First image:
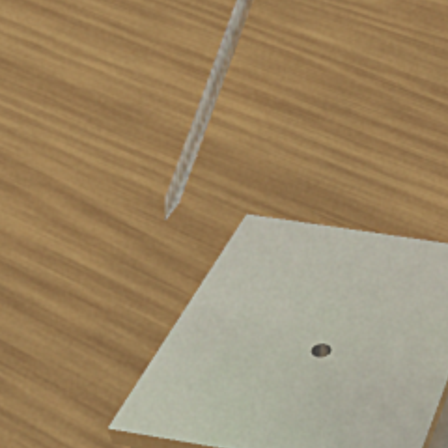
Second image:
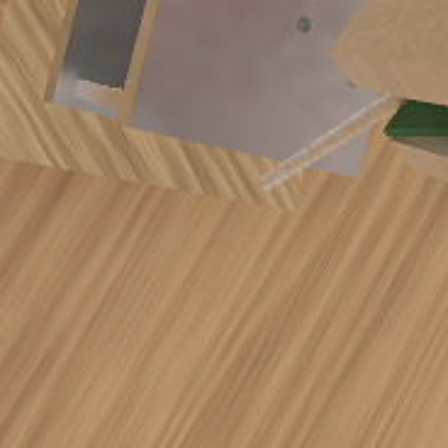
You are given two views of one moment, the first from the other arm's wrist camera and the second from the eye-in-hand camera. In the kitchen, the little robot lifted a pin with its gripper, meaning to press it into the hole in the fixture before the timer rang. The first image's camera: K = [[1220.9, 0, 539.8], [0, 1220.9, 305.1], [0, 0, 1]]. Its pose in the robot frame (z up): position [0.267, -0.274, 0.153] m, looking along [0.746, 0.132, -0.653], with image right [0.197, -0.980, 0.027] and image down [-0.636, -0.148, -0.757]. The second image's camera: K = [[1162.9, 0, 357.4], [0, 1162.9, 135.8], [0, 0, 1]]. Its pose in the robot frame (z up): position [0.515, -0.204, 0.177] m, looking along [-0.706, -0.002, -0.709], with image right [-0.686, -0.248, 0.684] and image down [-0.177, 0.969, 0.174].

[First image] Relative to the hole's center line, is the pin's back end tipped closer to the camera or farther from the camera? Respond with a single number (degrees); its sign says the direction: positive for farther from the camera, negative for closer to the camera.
15
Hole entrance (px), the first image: [321, 350]
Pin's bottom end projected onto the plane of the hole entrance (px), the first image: [177, 278]

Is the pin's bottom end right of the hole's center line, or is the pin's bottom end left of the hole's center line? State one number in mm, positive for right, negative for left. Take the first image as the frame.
-18.8

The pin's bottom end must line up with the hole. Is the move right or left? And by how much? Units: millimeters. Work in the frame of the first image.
Right, 18.8 mm
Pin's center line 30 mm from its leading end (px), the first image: [233, 31]
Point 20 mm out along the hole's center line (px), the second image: [389, 38]
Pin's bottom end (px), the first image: [165, 219]
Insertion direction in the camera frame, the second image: [-0.68, -0.17, 0.71]
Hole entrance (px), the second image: [303, 25]

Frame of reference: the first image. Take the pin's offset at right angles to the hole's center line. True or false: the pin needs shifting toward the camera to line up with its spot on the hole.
True

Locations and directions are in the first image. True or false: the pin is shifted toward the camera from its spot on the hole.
False
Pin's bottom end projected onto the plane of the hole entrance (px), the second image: [214, 172]
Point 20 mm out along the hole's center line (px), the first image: [307, 241]
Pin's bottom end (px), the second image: [259, 187]

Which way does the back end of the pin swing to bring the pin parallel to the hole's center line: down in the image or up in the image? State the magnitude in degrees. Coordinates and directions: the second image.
Down, 19°
